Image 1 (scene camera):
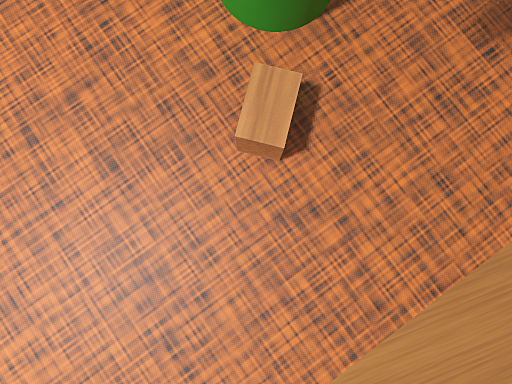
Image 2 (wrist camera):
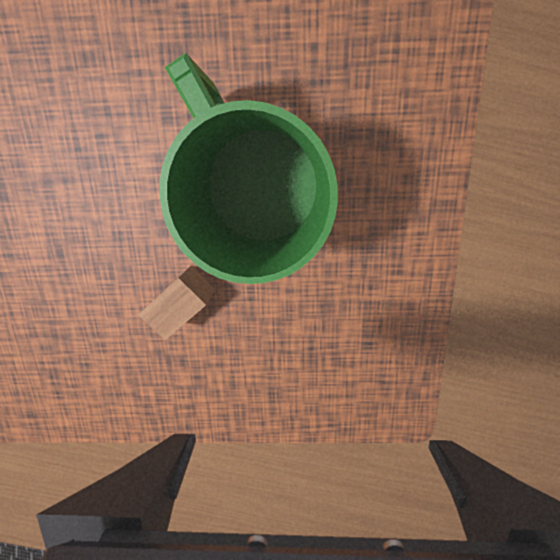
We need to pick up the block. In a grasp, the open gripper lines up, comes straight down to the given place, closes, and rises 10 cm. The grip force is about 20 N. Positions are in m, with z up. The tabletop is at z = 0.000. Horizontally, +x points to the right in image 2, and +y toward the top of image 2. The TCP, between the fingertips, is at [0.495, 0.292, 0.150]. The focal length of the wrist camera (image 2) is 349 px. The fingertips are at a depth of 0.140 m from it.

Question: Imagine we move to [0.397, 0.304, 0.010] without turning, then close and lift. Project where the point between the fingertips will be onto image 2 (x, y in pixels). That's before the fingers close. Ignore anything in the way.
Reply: [174, 291]

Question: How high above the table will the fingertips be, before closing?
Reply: 0.010 m

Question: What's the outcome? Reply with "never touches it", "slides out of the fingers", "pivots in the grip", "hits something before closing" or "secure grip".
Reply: secure grip

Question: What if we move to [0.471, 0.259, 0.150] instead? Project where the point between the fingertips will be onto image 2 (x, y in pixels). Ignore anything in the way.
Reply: [251, 500]

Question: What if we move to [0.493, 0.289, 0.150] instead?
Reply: [305, 447]

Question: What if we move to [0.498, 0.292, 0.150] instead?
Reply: [318, 440]

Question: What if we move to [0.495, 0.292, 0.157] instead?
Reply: [312, 454]

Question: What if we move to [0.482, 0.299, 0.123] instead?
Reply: [280, 385]

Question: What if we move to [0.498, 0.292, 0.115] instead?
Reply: [312, 387]
